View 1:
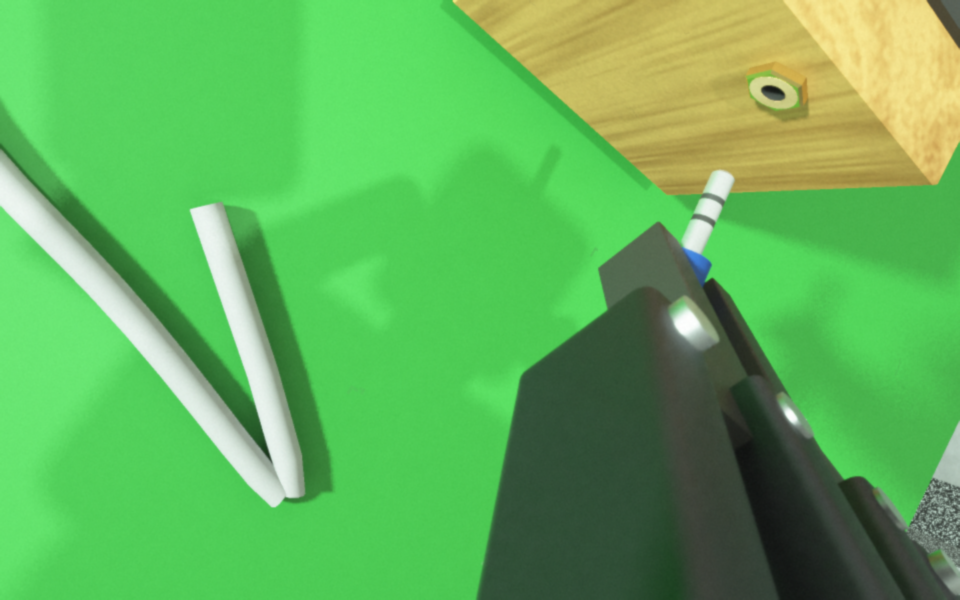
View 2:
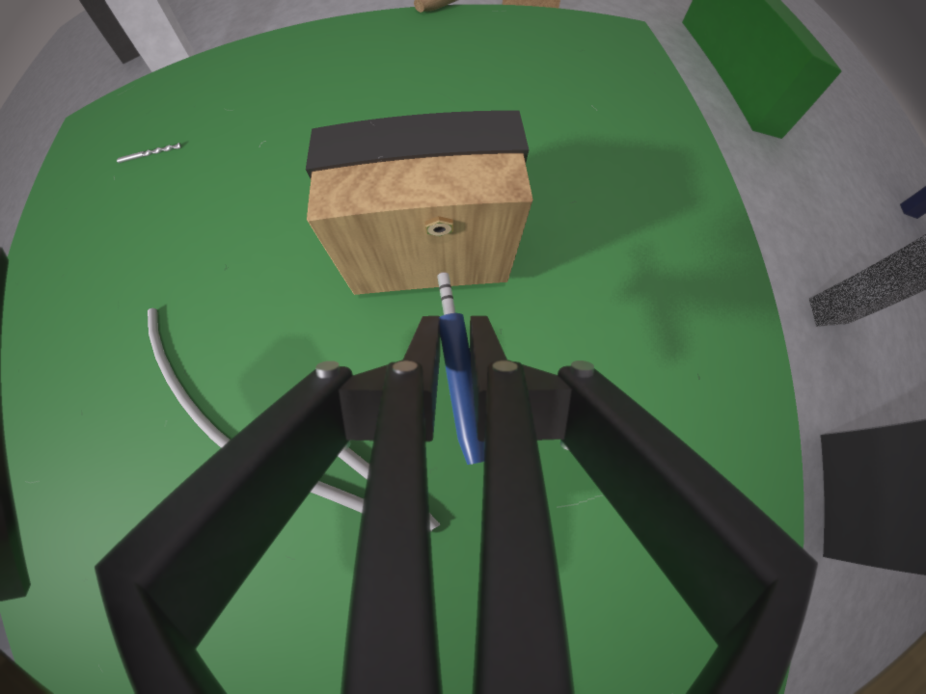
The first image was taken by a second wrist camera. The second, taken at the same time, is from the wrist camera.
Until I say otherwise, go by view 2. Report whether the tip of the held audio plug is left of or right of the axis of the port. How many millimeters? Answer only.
0 mm
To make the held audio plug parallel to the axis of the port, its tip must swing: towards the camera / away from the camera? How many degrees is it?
1 degree towards
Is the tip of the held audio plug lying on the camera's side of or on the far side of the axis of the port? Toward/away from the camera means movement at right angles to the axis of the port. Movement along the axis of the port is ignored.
Far side
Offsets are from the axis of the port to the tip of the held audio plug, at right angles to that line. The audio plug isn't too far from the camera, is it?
Yes, it is.
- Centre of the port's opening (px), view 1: (773, 92)
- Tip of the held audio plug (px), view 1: (724, 173)
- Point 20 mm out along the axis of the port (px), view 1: (712, 202)
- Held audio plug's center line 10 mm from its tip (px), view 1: (698, 232)
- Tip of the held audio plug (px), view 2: (442, 273)
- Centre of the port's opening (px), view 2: (439, 229)
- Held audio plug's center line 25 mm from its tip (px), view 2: (457, 355)
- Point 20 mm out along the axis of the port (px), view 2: (444, 289)
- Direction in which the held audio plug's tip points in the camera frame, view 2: [-0.17, -0.95, 0.25]
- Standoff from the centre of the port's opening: 15 mm
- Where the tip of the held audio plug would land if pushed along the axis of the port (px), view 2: (439, 230)
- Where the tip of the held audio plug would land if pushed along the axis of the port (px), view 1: (768, 93)
